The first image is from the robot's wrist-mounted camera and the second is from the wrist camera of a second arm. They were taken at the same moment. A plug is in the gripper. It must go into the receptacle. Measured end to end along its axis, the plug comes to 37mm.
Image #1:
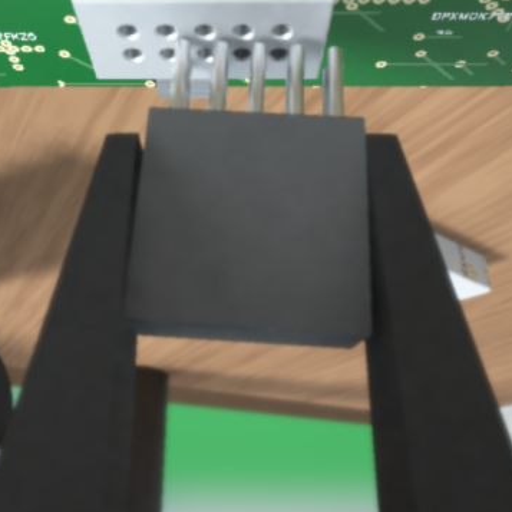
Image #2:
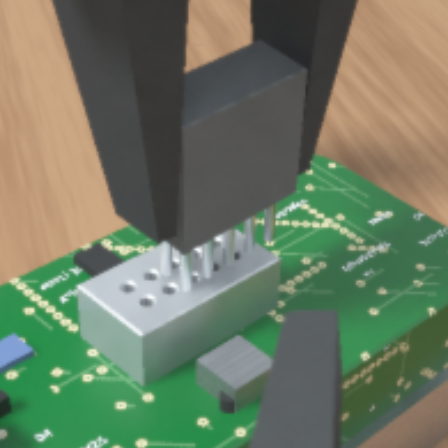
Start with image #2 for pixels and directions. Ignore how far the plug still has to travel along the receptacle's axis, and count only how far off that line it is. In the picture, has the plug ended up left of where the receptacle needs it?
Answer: No

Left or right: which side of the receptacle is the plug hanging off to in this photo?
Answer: right

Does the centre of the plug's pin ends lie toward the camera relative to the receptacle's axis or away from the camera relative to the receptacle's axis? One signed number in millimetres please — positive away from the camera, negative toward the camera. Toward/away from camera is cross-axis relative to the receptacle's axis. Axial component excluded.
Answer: 3.5

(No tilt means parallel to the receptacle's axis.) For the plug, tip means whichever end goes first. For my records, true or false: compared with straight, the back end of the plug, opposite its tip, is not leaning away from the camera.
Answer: True

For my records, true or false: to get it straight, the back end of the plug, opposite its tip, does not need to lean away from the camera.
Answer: False

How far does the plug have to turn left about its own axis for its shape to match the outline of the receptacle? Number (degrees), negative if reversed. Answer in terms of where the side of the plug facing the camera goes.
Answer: 0.0

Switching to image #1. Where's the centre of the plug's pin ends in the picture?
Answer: [258, 57]

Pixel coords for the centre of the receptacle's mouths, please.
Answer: [205, 43]

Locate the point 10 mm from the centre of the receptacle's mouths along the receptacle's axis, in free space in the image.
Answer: [203, 106]

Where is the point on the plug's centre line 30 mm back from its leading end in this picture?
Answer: [248, 273]

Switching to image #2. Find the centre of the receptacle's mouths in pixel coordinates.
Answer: [182, 270]

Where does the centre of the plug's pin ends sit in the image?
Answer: [218, 255]

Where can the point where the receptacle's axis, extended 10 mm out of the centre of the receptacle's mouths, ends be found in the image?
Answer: [181, 225]

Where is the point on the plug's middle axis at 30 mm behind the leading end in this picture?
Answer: [222, 118]

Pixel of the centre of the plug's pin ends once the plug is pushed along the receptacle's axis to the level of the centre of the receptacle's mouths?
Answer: [218, 259]

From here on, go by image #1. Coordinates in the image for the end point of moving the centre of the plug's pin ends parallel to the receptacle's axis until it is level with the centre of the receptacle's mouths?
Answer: [258, 51]
